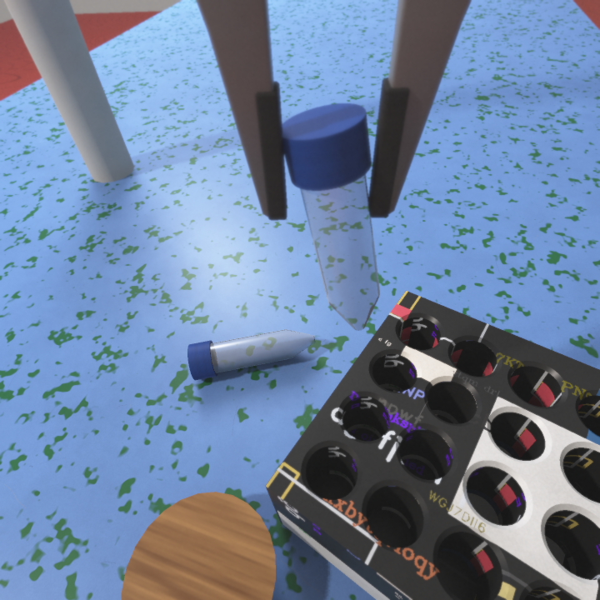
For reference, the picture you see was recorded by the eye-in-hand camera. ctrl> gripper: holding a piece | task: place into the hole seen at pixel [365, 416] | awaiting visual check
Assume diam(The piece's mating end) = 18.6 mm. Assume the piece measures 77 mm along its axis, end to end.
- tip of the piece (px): [359, 326]
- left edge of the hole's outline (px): [341, 413]
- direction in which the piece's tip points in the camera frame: [0.22, 0.72, 0.66]
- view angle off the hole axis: 26°
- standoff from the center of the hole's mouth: 0.039 m
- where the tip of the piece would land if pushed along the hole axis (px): [355, 380]
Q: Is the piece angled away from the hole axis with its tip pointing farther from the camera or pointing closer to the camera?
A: closer
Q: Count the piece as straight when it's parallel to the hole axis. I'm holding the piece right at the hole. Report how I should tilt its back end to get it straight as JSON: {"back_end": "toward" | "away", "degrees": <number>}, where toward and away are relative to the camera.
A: {"back_end": "toward", "degrees": 3}
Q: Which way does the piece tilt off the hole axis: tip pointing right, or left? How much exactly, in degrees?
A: right, 9°
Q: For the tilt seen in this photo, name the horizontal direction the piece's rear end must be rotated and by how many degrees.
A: Right, 9°
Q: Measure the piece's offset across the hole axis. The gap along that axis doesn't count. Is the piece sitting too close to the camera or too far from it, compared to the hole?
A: Too far
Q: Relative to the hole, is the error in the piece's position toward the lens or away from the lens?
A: Away from the lens
